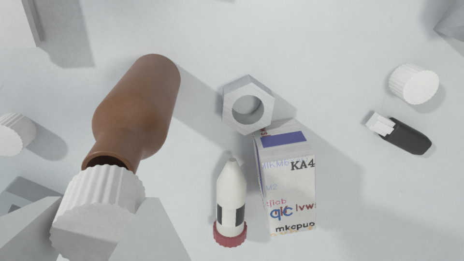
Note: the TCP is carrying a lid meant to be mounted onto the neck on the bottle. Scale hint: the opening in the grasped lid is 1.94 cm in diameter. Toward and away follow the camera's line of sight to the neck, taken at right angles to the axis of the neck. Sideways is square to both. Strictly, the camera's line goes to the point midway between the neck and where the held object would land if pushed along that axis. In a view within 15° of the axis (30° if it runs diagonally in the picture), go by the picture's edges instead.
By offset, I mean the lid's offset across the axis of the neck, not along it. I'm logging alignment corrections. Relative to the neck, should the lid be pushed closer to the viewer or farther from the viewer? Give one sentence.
It should be pushed closer to the viewer.
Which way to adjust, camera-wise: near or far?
Near.
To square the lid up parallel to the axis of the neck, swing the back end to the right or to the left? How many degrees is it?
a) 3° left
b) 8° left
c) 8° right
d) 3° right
b
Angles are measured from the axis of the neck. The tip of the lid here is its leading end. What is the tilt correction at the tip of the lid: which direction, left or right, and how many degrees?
Right, 8°
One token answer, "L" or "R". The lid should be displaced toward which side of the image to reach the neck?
L
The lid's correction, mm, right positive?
-3 mm
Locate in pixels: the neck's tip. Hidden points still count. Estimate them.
x=107, y=173
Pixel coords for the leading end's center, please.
x=107, y=194
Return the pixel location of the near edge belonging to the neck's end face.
x=116, y=153
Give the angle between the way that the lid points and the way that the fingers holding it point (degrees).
12°
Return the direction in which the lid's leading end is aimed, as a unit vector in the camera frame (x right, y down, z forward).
[-0.22, -0.46, 0.86]
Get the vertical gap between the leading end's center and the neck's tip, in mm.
8 mm
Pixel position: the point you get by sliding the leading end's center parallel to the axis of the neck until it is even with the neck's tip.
x=114, y=179
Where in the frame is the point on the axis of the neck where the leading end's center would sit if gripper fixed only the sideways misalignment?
x=99, y=188
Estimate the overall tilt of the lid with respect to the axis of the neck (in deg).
9°
